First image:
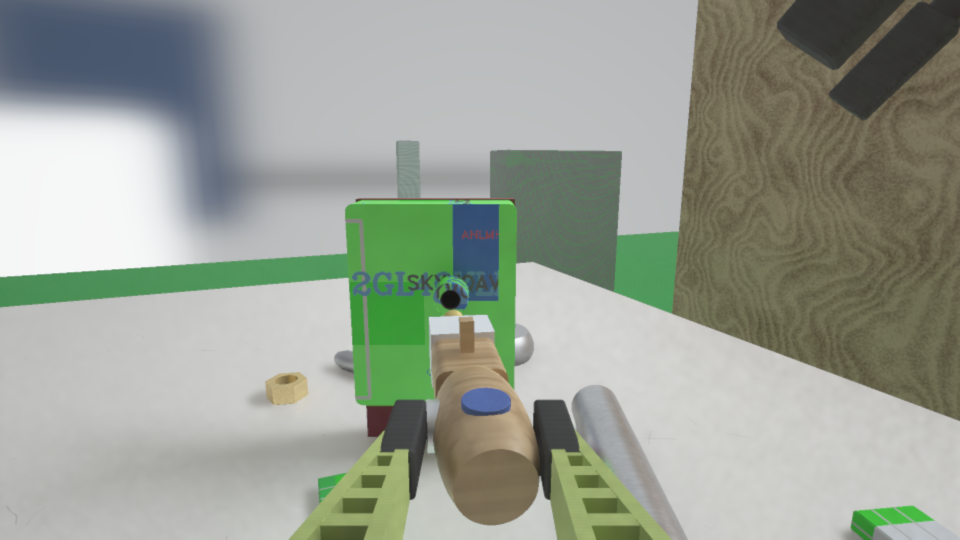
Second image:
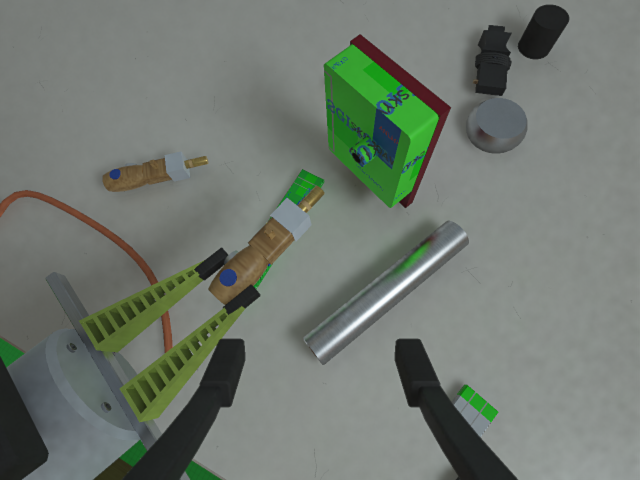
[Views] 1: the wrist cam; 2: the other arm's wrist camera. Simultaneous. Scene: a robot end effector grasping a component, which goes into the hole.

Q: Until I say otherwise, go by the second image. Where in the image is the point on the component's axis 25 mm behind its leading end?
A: [291, 220]
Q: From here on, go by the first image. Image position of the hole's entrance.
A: [450, 299]
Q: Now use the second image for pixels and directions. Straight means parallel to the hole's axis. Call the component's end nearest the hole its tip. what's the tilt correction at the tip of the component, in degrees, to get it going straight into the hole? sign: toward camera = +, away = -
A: +2°
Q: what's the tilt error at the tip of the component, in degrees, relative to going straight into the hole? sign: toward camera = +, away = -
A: -2°
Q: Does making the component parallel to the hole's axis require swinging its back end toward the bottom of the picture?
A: no
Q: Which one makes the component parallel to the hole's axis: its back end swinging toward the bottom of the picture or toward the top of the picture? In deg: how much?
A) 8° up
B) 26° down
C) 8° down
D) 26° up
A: A
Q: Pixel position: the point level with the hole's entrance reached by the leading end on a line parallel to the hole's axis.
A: [359, 159]
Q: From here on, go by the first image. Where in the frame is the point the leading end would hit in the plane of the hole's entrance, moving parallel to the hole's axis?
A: [457, 295]
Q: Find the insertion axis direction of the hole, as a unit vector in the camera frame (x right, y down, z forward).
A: [0.00, -0.21, 0.98]
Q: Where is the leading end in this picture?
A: [453, 320]
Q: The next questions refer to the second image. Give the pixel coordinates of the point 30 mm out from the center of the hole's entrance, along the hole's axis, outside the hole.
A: [318, 187]
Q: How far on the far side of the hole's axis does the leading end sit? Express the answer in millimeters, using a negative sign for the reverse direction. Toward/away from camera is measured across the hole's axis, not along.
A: -2.6
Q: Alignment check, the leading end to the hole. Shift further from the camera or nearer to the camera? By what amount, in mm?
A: 2.6 mm further
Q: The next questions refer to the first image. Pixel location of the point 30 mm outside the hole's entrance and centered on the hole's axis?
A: [445, 324]
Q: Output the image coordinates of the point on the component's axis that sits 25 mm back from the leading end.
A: [460, 350]
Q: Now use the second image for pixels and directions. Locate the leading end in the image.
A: [320, 189]
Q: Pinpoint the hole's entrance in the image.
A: [356, 158]
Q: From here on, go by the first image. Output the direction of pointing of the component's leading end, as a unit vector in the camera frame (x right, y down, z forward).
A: [-0.14, -0.24, 0.96]
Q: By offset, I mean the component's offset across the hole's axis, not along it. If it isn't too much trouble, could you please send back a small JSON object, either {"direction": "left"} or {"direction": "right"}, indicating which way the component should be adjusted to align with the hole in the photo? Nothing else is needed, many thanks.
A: {"direction": "left"}
